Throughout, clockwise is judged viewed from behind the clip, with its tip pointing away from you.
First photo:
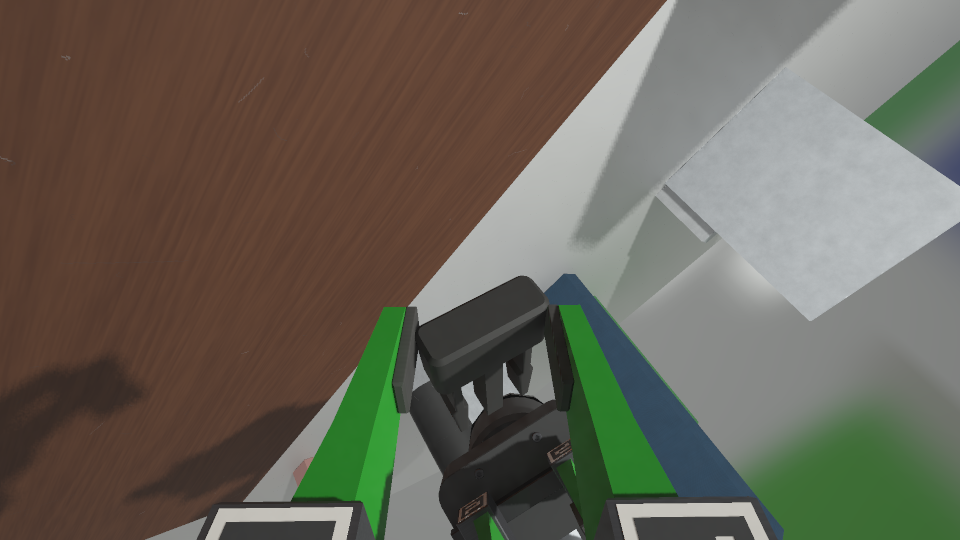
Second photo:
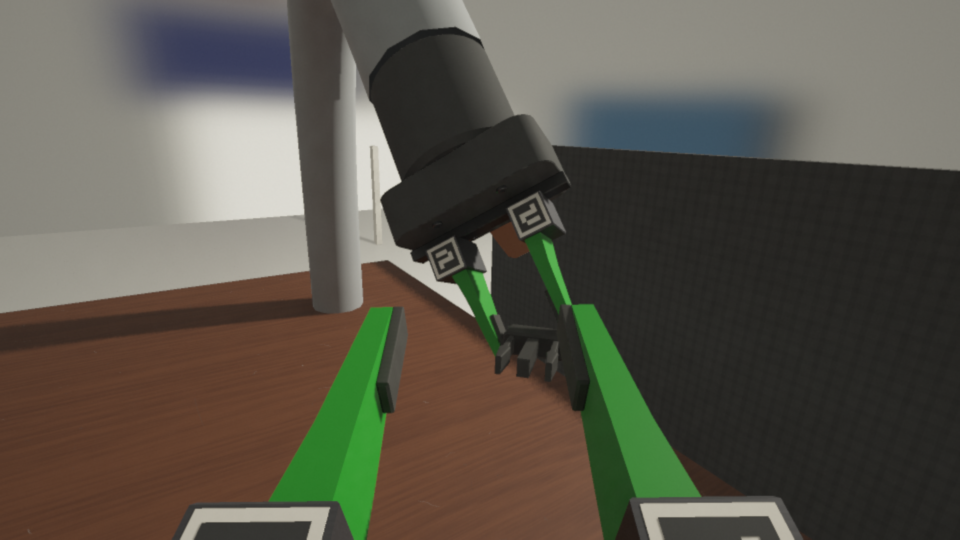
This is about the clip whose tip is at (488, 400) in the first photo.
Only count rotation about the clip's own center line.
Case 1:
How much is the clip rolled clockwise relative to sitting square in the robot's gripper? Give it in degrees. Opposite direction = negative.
-30
